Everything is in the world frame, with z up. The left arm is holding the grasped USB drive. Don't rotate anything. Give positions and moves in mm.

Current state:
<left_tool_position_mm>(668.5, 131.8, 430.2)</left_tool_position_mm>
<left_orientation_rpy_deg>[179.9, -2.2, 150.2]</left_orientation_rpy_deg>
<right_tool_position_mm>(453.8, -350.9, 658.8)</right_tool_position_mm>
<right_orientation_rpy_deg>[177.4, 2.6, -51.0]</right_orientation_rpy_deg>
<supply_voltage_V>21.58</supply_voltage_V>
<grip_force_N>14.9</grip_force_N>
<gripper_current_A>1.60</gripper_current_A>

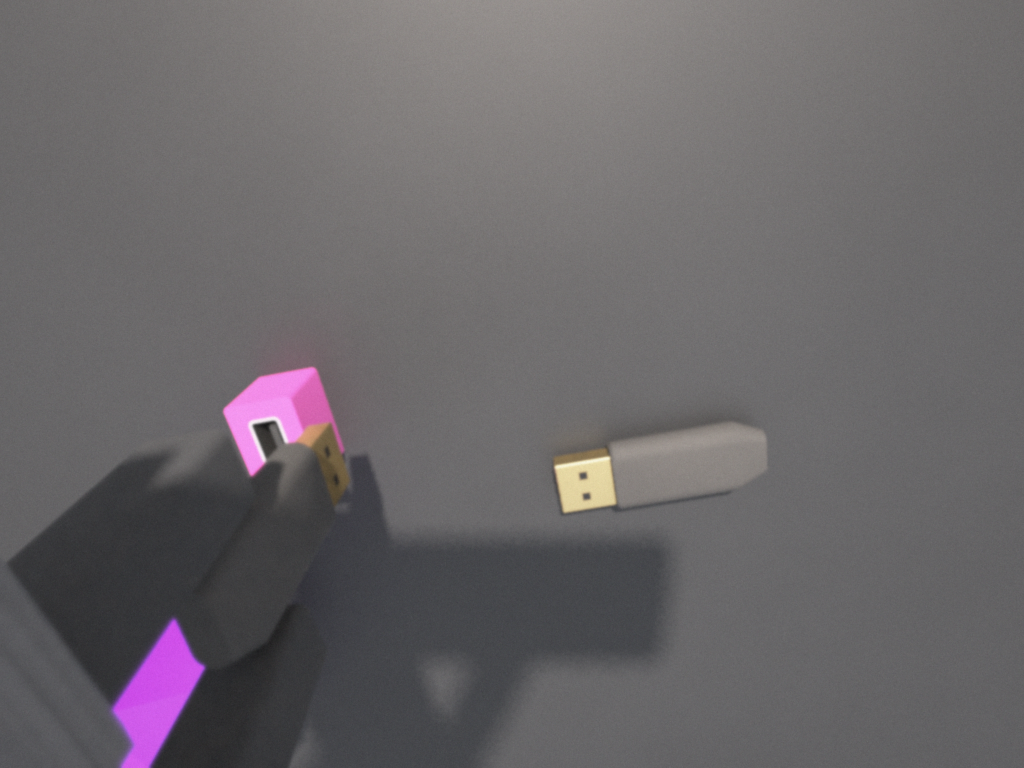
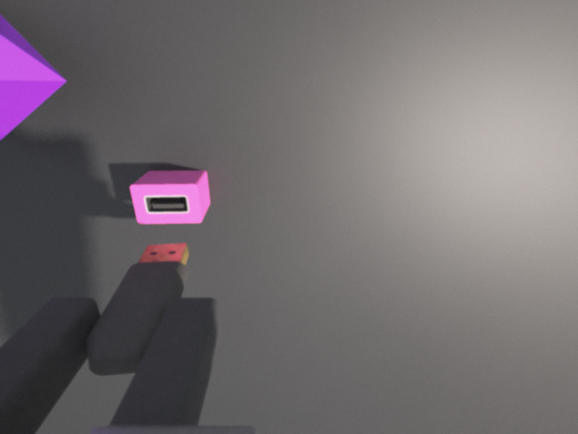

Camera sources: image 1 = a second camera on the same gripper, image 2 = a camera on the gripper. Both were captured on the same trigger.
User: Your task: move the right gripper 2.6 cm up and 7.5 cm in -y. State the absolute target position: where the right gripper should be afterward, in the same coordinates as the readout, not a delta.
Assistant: (453.8, -425.9, 684.8)
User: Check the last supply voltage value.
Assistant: 21.58 V
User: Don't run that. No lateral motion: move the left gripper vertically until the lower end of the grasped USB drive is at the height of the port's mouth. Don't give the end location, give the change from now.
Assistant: (0.0, 0.0, -6.3)
